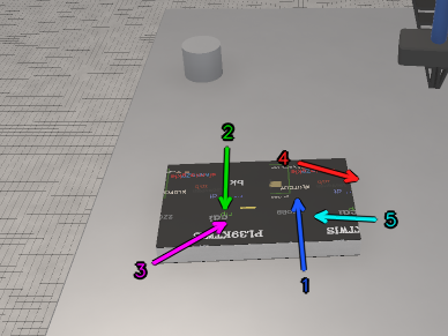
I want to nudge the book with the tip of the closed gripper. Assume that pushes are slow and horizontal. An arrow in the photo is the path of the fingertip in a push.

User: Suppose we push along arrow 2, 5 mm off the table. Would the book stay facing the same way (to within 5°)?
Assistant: No
